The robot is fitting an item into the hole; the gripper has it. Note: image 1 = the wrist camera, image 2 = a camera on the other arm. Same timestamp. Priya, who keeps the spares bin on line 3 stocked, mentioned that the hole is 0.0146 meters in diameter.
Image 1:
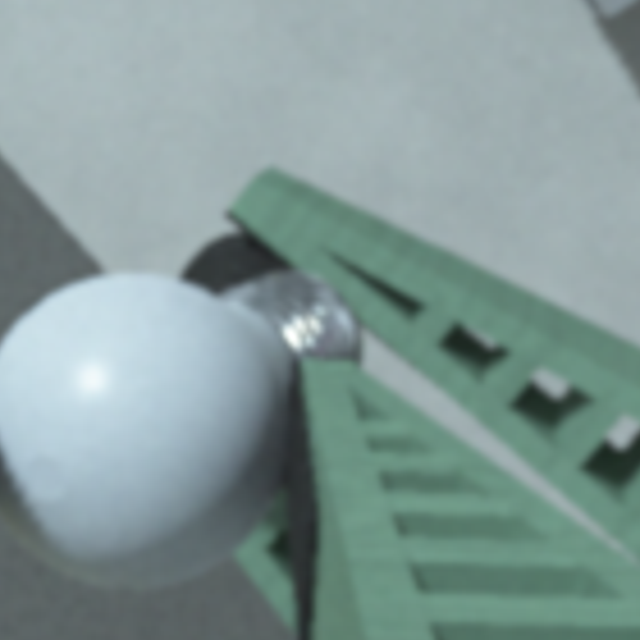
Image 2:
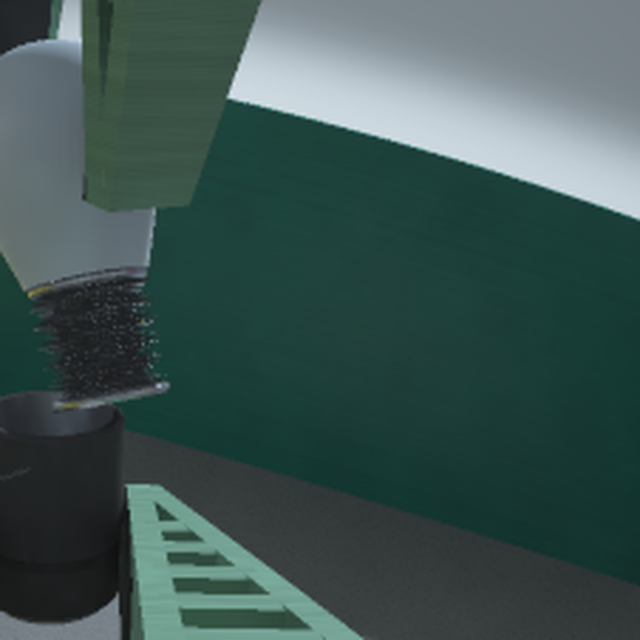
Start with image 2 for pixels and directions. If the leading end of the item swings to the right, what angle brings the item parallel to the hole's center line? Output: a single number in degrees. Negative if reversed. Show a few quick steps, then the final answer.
Leading end at (111, 401)
30 mm back along its center line: (57, 142)
If it were straight, that would be at (116, 131)
The difference has a component of 57.6 px to the left
At about 9.31 px/mm, that's 57.6 / 9.31 = 6.2 mm
Its back end leans asin(6.2 / 30) = 12° that way, so its leading end points to the right
Final answer: -12
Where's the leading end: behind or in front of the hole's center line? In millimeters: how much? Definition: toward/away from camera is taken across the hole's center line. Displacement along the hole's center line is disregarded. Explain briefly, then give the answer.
Image 2: leading end at (111, 401), hole at (49, 413)
Image 1: leading end at (298, 341), hole at (231, 371)
Let g be the gap along the axis, d the offset away from image 2's camera, and s the offset to the right in image 2
s ≈ 6.9 mm
In image 2 it looks 1.3 mm out along the axis: 0.94 g + 0.34 d - 0.01 s = 1.3
In image 1 it looks 4.9 mm across the axis (right is positive): -0.96 d + 0.29 s = 4.9
Solving: g = 2.5 mm, d = -3.0 mm
Final answer: In front, 3.0 mm
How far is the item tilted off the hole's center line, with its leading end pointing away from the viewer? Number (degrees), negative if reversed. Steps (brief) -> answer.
If it were straight, the item would be seen about 71° from end-on
It's seen about 89° from end-on
Its back end leans 89 - 71 = 18° away from the viewer, so its leading end points toward the viewer
Final answer: -18
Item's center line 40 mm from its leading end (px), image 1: (58, 471)
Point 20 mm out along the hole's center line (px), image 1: (205, 442)
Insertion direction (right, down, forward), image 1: [0.16, -0.33, 0.93]
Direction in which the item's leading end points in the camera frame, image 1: [0.51, -0.28, 0.81]
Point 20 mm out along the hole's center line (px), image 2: (49, 241)
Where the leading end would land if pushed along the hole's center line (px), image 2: (110, 423)
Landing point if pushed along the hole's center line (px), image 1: (300, 334)
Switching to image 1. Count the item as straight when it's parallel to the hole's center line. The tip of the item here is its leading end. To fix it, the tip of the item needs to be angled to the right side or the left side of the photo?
It needs to be angled to the left side.
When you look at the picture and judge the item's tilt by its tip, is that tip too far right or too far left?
The tip is too far right.
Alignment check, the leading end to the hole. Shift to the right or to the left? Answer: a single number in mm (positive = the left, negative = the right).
5.2
